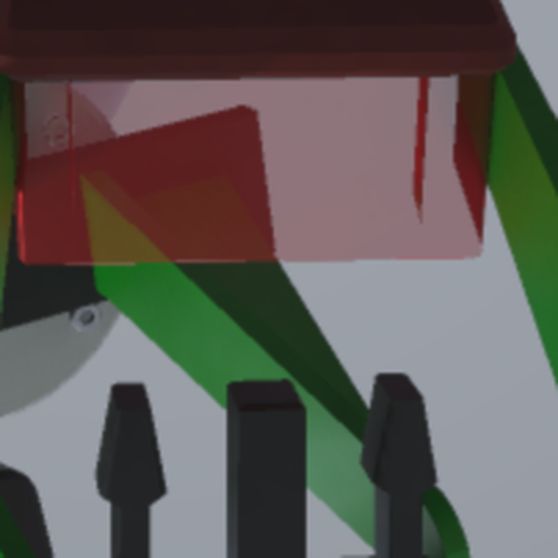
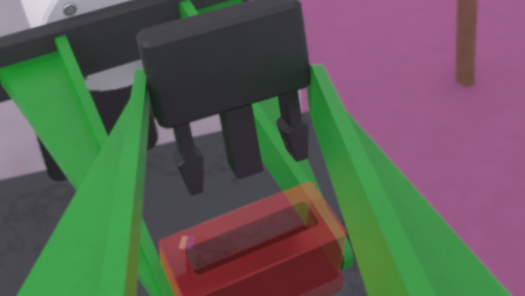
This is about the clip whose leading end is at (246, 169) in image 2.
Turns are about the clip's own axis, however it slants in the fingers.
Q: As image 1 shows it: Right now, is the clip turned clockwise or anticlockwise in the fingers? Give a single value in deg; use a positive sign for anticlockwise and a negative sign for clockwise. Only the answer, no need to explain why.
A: -14
